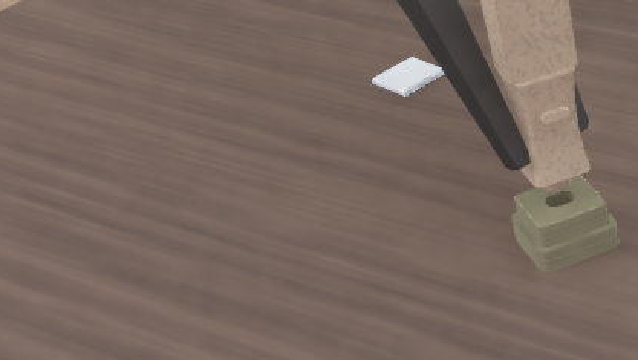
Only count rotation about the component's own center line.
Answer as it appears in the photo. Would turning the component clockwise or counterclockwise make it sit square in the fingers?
Counterclockwise
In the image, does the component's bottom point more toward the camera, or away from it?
Away
